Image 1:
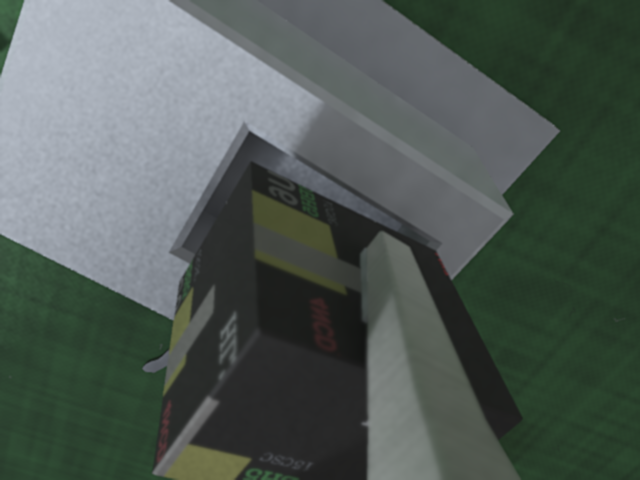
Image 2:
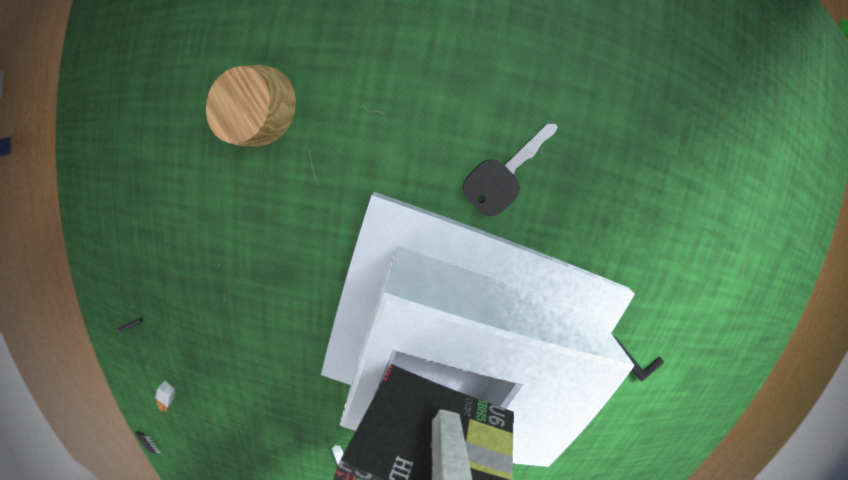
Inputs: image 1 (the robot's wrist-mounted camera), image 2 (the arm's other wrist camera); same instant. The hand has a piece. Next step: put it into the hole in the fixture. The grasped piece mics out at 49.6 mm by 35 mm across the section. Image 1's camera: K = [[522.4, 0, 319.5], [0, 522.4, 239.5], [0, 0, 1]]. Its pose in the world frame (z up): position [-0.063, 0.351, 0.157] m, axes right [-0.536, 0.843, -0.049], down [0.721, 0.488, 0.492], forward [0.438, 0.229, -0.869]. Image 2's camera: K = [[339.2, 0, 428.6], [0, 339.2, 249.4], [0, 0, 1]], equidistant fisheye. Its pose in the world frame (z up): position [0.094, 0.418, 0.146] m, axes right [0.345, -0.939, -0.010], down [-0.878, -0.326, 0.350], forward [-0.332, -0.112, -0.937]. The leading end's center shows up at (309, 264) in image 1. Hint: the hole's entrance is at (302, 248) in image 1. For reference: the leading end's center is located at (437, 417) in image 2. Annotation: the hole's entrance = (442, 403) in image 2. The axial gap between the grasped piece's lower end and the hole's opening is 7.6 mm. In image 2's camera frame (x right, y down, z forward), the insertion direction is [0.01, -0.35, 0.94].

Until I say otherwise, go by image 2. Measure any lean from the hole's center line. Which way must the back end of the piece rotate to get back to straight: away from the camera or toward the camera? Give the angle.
Away from the camera, 4.1°
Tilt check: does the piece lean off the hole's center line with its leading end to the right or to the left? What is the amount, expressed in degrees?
right, 11.0°
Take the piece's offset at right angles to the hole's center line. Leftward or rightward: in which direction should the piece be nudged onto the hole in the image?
Rightward
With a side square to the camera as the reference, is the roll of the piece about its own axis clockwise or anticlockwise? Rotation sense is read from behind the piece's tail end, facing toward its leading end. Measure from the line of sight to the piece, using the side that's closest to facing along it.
clockwise
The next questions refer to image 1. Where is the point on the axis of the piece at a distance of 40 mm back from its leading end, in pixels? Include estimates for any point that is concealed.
(335, 406)
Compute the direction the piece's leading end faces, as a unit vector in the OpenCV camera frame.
[-0.13, -0.58, 0.81]
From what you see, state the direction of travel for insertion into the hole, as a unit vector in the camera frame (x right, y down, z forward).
[0.05, -0.49, 0.87]
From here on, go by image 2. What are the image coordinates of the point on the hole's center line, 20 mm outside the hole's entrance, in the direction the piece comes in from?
(443, 440)
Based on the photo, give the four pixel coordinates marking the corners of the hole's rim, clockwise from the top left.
(396, 354), (517, 386), (479, 439), (371, 414)
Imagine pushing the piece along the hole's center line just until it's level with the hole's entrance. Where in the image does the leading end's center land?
(437, 404)
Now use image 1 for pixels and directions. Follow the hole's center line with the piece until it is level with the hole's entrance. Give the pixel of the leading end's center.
(311, 248)
